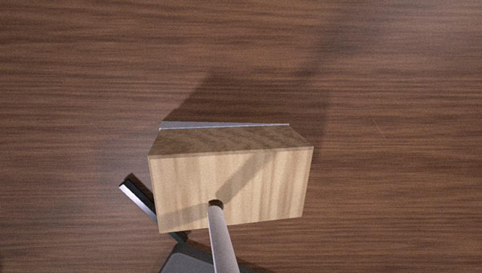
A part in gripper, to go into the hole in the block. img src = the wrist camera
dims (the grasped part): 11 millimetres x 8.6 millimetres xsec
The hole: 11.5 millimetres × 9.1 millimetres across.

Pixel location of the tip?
(213, 214)

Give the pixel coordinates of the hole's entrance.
(214, 207)

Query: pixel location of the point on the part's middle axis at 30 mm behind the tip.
(220, 253)

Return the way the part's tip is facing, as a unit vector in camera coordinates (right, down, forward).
[-0.23, -0.19, 0.95]

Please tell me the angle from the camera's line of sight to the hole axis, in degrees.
40.6°

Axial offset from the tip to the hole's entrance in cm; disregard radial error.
0.7 cm

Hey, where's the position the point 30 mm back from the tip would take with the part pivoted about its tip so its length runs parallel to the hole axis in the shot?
(217, 265)

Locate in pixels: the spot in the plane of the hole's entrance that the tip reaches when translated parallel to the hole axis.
(212, 206)

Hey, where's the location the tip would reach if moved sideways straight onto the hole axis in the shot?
(215, 215)

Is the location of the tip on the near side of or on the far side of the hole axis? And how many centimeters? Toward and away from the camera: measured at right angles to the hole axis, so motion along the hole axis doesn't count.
near side, 0.1 cm

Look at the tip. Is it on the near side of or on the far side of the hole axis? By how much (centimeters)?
near side, 0.1 cm

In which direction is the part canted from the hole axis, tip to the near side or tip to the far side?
far side

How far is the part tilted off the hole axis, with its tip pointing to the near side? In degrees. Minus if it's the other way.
-10.6

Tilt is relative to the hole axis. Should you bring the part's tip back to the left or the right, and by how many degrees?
The right, 3.6°

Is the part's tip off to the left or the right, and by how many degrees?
The left, 3.6°
